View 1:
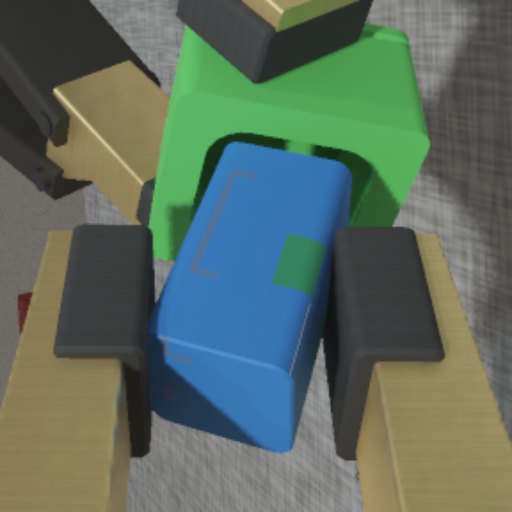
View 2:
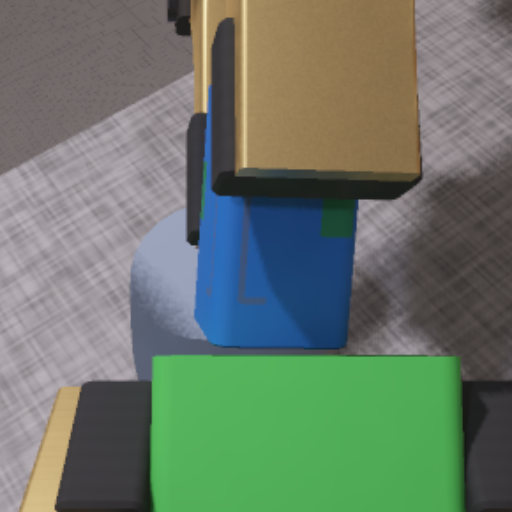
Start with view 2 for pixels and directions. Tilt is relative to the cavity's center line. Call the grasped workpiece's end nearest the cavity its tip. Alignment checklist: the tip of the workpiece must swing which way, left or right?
right
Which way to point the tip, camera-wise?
Toward the camera.
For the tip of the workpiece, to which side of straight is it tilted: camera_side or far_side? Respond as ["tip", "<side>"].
["tip", "far_side"]
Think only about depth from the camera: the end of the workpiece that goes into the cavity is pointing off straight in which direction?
Away from the camera
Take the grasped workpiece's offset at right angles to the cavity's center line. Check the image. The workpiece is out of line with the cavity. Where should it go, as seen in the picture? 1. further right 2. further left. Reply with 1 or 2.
1
